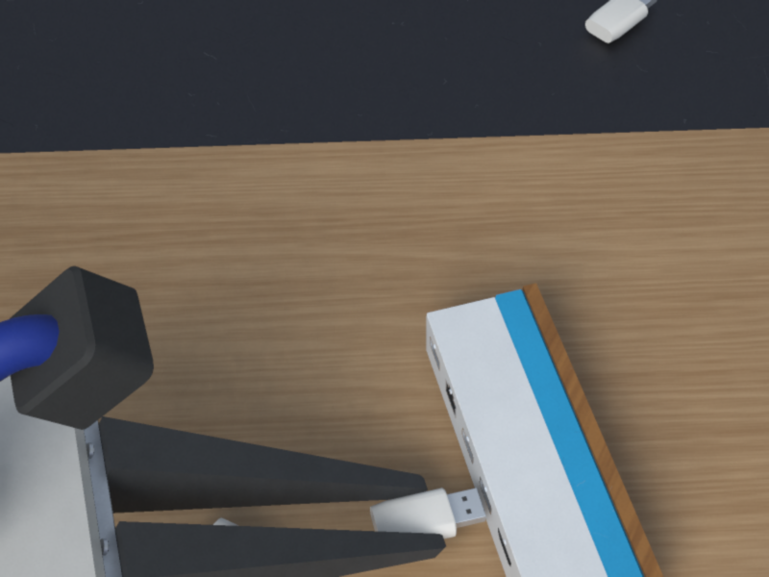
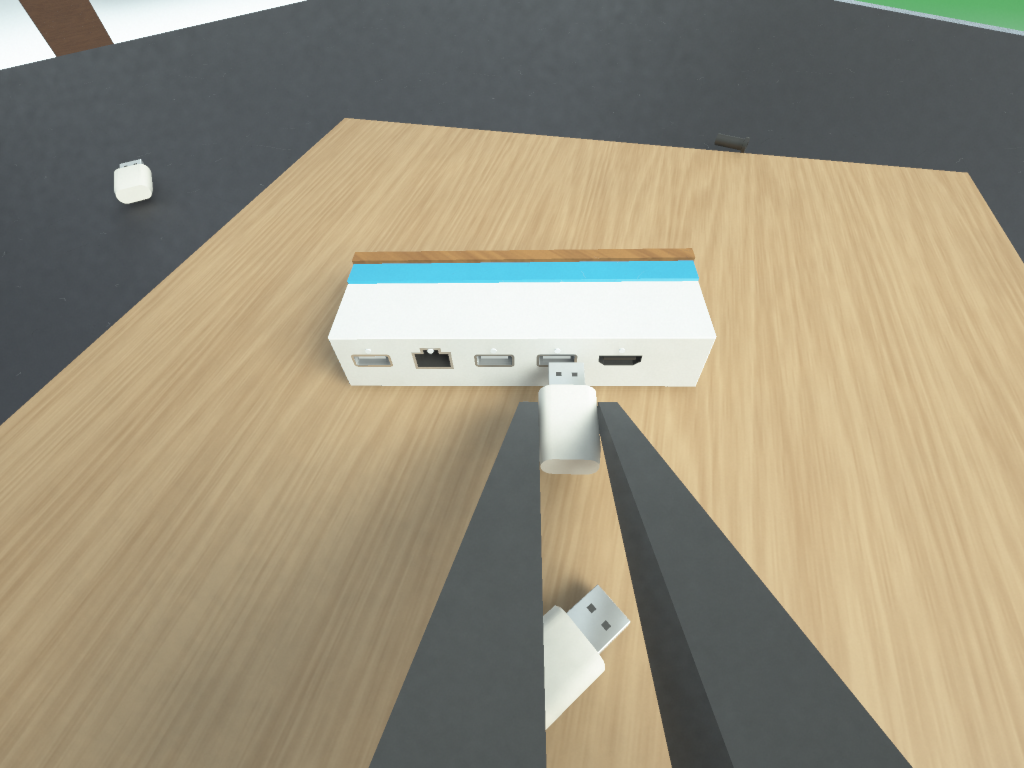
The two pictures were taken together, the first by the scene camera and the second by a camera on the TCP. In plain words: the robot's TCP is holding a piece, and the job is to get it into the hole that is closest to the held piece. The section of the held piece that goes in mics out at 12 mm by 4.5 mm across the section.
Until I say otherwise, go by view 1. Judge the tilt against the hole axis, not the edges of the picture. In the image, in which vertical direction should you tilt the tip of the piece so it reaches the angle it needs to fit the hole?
Up
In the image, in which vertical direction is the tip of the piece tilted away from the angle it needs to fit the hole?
Down
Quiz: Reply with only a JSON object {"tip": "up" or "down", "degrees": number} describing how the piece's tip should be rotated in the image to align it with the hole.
{"tip": "up", "degrees": 1.6}
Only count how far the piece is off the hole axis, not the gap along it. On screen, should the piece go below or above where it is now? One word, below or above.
above
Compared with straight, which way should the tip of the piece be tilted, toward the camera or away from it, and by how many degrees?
Toward the camera, 1.6°
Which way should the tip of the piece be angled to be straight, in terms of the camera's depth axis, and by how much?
Toward the camera, 1.6°
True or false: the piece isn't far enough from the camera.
True
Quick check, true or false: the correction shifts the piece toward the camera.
False
